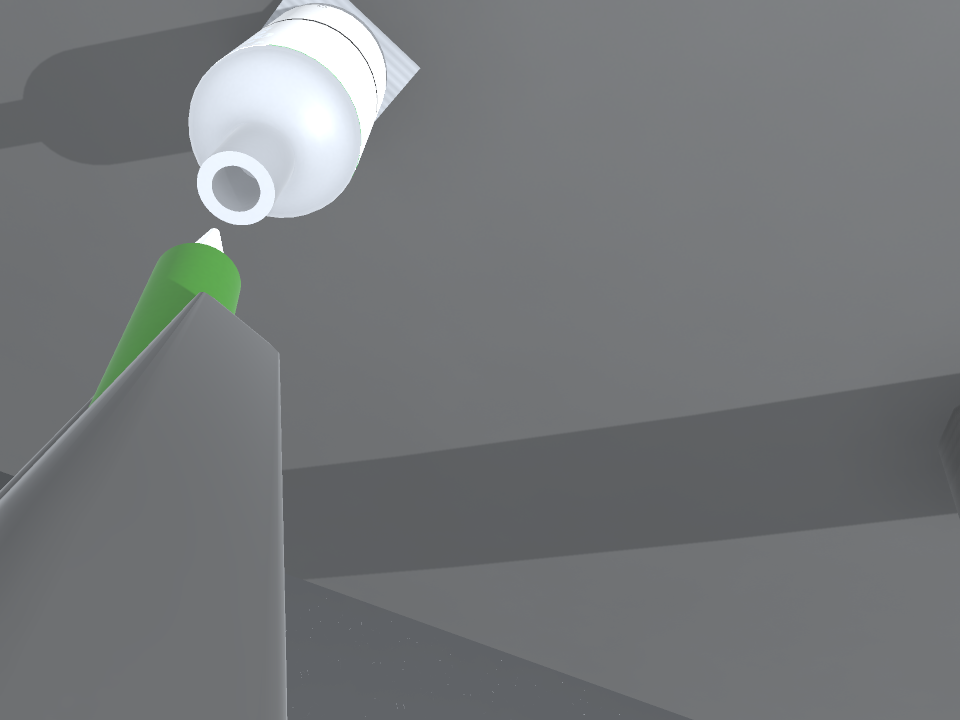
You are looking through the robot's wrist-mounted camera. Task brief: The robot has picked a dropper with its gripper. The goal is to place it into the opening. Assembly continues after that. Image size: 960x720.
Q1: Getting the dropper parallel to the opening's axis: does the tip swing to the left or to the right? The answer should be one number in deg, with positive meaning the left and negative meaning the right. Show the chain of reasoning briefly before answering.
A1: Tip at [214, 232]
20 mm back along its center line: [195, 287]
If it were straight, that would be at [173, 290]
The difference has a component of 22.4 px to the right
At about 7.36 px/mm, that's 22.4 / 7.36 = 3.0 mm
Its back end leans asin(3.0 / 20) = 9° that way, so its tip points to the left
Answer: -9

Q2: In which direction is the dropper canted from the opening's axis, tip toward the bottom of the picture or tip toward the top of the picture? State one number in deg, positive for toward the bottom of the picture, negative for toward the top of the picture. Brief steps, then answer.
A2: Tip at [214, 232]
20 mm back along its center line: [195, 287]
If it were straight, that would be at [173, 290]
The difference has a component of 2.2 px toward the top of the picture
At about 6.74 px/mm, that's 2.2 / 6.74 = 0.3 mm
Its back end leans asin(0.3 / 20) = 1° that way, so its tip points toward the bottom of the picture
Answer: 1

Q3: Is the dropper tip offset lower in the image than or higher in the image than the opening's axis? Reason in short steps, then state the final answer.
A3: Tip at [214, 232], opening at [236, 189]
Gap along the axis ≈ 15.4 mm
Pushed straight in, it lands at [239, 198]
Its miss has a component of 9.6 px toward the bottom of the picture
Scale that way ≈ 5.59 px/mm
Offset = 9.6 / 5.59 = 1.7 mm
Answer: Lower

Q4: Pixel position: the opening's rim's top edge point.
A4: [232, 165]

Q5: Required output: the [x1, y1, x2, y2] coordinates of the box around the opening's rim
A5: [211, 165, 260, 211]

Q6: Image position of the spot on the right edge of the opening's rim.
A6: [260, 189]

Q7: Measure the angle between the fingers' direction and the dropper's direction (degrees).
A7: 9

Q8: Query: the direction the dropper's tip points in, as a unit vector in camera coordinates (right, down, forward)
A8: [-0.16, -0.51, 0.84]

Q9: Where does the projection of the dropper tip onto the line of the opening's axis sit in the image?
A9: [211, 222]
